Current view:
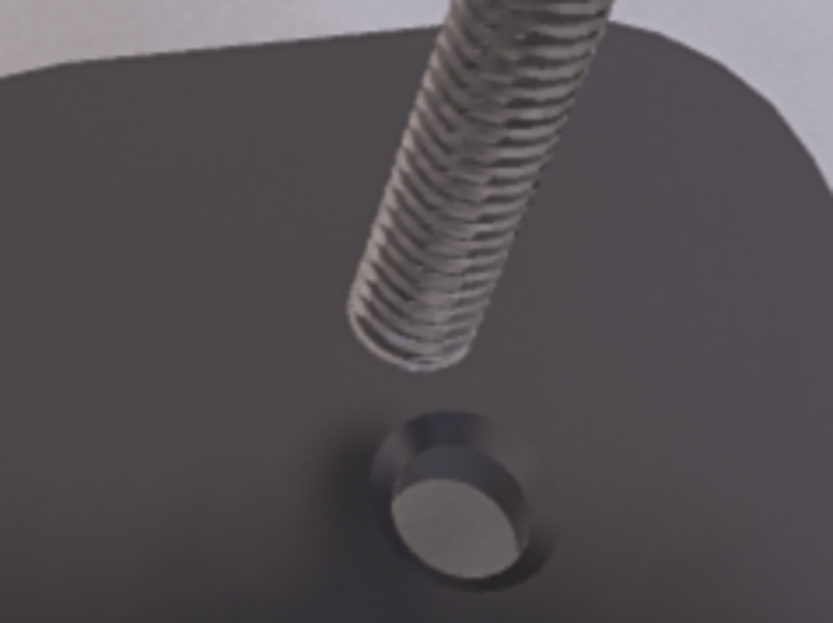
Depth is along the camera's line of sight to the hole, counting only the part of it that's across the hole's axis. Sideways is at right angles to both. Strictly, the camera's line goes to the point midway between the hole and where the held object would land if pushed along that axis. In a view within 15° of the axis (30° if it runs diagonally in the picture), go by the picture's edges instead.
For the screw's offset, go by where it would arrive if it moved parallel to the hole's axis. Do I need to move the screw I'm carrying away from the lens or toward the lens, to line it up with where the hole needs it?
I need to move it toward the lens.
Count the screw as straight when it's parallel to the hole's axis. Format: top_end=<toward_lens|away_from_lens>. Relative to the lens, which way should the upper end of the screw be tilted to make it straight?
top_end=toward_lens
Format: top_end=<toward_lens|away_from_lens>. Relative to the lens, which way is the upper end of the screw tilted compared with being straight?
top_end=away_from_lens
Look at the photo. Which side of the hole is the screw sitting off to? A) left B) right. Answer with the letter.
A
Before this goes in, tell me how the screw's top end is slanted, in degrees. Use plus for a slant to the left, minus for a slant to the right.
-4°
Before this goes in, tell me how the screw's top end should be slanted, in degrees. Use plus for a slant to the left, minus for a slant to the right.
+4°
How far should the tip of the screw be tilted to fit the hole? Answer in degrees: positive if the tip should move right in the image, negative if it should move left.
+4°
